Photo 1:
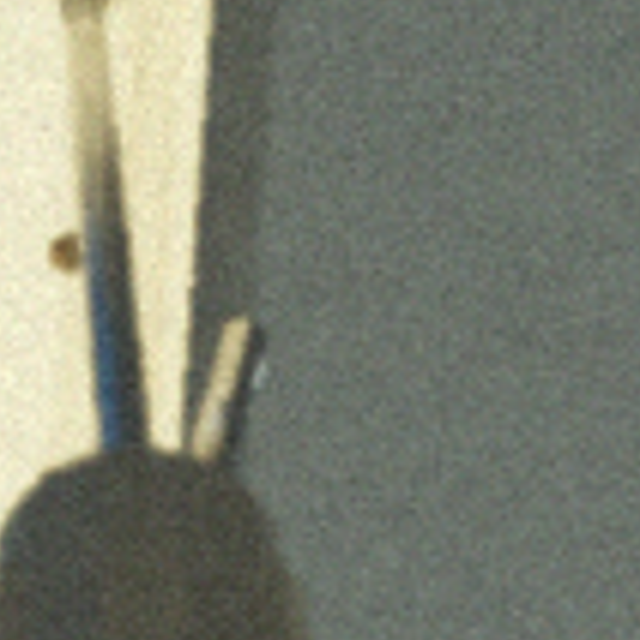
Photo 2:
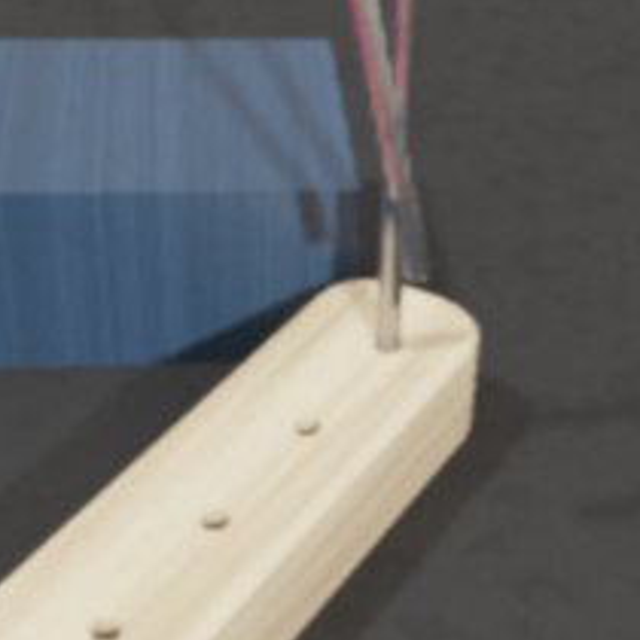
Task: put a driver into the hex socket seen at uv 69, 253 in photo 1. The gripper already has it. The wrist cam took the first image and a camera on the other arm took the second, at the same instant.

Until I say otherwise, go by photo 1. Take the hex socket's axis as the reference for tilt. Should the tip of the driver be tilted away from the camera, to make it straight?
Yes

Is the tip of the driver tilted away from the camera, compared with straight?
No

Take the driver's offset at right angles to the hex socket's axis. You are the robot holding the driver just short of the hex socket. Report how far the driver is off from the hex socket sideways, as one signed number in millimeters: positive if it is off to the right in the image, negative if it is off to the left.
+11.1 mm

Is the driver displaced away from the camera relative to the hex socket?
No

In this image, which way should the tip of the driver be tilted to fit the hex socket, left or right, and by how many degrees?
Left, 12 degrees
